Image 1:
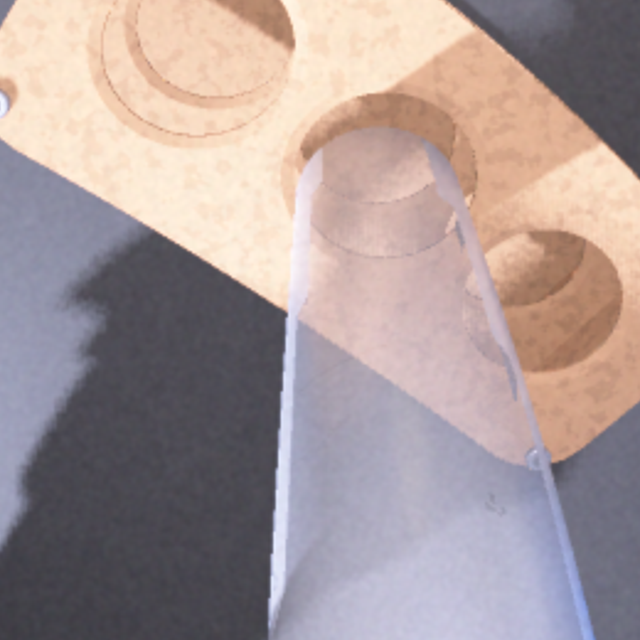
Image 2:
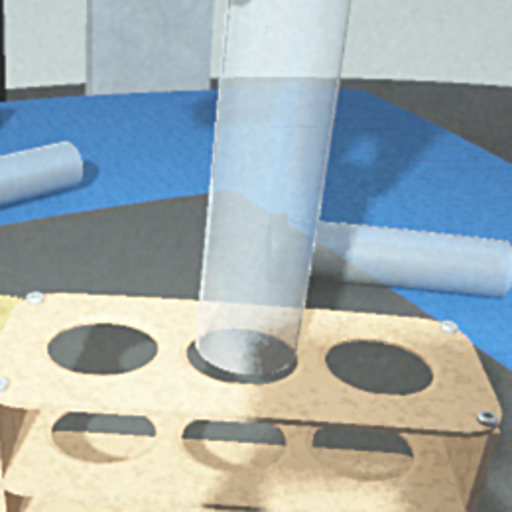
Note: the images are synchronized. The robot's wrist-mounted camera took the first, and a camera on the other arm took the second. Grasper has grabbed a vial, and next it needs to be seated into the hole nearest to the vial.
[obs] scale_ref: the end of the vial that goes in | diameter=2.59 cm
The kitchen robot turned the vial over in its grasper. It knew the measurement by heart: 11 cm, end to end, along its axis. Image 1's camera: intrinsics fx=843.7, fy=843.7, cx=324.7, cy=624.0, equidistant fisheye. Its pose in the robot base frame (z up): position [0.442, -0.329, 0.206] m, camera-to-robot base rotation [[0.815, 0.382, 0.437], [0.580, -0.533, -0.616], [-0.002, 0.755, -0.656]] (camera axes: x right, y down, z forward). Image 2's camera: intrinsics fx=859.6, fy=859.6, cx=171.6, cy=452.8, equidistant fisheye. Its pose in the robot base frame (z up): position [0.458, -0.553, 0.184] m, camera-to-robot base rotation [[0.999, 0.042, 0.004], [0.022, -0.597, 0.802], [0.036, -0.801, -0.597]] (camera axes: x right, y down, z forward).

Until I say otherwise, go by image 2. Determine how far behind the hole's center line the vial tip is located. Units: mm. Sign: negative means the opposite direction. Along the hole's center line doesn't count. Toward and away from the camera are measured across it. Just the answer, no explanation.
-2.8

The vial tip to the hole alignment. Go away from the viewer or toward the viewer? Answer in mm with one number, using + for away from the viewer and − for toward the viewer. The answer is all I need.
2.8

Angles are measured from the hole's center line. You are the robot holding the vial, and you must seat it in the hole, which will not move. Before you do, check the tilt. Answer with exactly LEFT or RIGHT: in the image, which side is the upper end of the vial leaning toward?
RIGHT

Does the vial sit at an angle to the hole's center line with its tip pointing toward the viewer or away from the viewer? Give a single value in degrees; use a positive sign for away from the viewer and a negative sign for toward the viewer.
2

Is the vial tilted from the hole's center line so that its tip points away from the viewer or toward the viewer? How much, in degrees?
2° away

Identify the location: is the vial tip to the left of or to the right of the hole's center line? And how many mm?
0.7 mm right

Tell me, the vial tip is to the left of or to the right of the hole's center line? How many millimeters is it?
0.7 mm right
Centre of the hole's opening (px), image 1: (386, 179)
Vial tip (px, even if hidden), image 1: (378, 199)
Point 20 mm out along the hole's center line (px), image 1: (394, 224)
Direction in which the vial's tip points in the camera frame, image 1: [0.00, -0.79, 0.62]
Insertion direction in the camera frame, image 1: [0.00, -0.75, 0.66]
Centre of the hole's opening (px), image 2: (242, 352)
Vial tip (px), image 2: (245, 349)
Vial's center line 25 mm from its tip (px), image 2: (257, 262)
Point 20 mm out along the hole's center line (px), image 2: (248, 282)
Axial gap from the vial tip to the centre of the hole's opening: 2.5 mm
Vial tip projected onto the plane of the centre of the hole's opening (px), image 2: (244, 358)
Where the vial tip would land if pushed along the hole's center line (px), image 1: (377, 194)
